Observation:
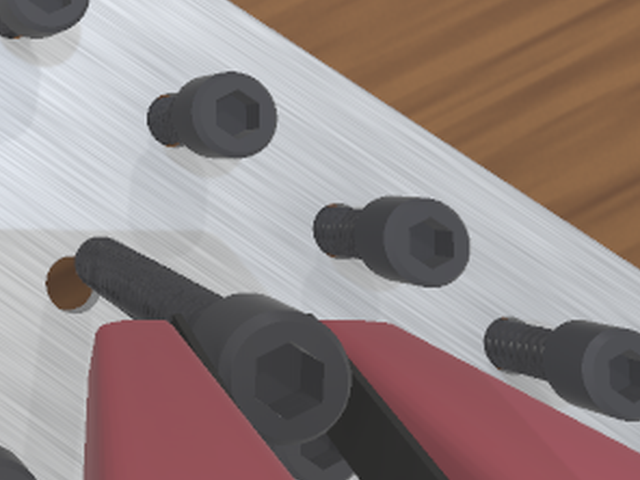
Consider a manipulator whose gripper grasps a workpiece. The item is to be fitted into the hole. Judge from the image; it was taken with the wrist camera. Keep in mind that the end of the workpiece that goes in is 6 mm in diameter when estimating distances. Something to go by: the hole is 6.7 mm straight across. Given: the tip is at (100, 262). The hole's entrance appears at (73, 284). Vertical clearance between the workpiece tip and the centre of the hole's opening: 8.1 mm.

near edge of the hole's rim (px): (47, 275)
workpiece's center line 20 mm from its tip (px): (183, 314)
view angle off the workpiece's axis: 23 degrees
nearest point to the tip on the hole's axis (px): (99, 295)
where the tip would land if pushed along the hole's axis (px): (74, 254)
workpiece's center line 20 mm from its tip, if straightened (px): (188, 289)
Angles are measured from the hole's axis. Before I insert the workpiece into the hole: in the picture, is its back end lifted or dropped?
Dropped
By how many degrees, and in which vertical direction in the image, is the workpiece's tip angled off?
6° up
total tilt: 6 degrees
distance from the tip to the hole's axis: 3.5 mm
